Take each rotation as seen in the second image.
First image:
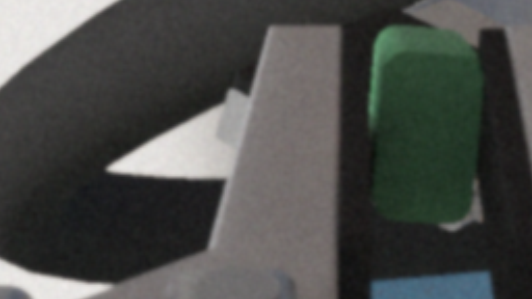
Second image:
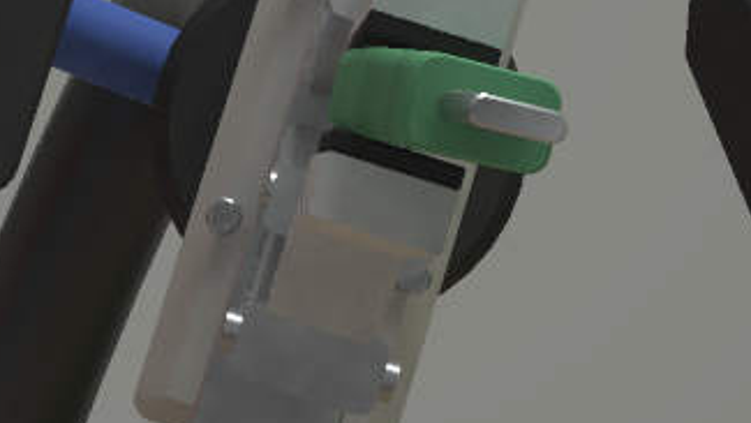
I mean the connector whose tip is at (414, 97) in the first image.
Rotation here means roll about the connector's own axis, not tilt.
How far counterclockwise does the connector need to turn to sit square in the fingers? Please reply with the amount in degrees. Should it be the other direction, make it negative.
-4
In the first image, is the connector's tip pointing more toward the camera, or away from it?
Away
